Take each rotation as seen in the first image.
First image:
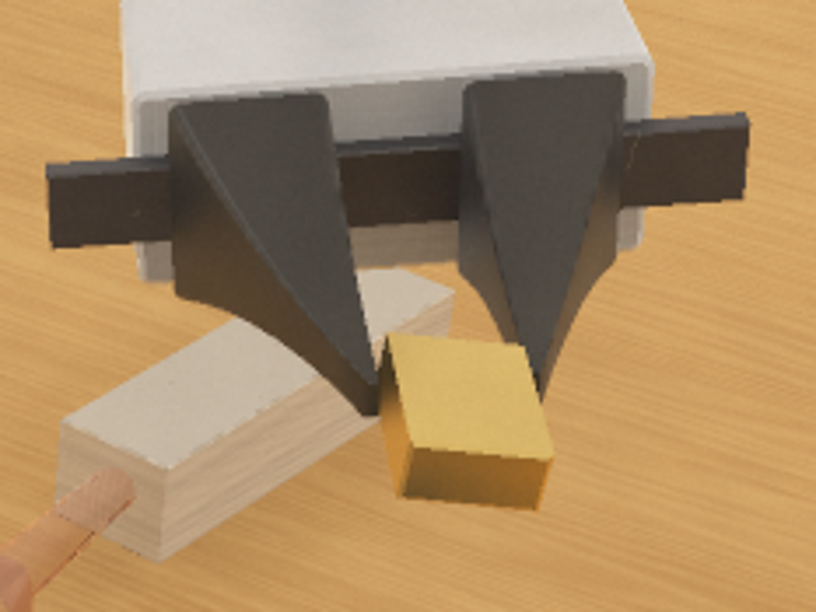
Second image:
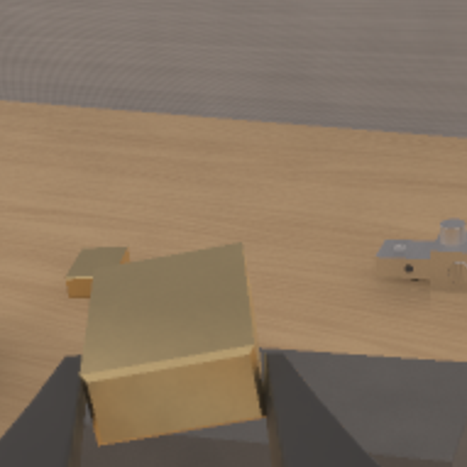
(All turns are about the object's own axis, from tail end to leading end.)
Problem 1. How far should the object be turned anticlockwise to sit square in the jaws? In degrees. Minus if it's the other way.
11
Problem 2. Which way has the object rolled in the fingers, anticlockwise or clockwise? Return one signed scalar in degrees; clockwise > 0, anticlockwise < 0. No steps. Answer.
11
